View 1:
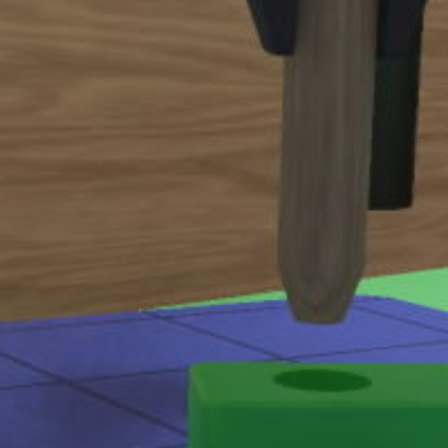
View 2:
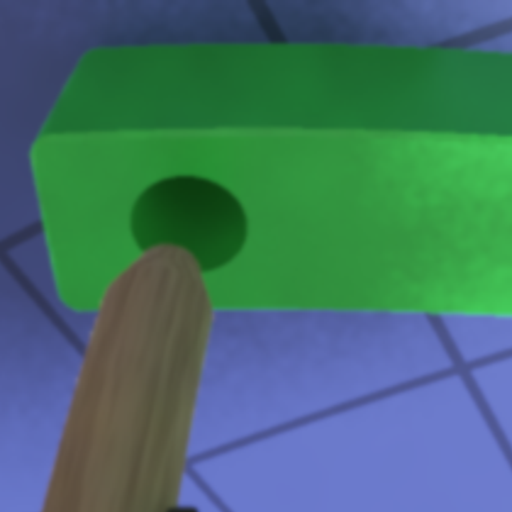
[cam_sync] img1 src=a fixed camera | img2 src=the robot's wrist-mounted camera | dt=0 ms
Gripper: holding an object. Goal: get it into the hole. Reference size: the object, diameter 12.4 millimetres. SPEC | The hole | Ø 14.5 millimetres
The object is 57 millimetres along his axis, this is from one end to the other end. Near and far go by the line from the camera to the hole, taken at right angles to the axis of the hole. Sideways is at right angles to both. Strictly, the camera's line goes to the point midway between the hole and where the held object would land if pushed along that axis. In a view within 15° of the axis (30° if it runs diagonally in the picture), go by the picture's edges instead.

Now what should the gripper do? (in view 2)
Move the object 0.9 mm to the right. Then push it straight in.
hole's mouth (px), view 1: [322, 380]
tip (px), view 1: [318, 319]
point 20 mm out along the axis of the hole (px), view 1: [328, 241]
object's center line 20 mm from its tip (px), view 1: [324, 177]
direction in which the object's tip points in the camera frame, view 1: [-0.03, 0.95, 0.30]
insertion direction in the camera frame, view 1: [-0.03, 0.95, 0.30]
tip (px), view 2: [168, 270]
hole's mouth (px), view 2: [188, 225]
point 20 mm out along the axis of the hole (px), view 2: [159, 334]
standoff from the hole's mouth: 8.8 mm
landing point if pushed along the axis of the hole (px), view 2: [180, 225]
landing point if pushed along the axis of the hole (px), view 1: [315, 380]
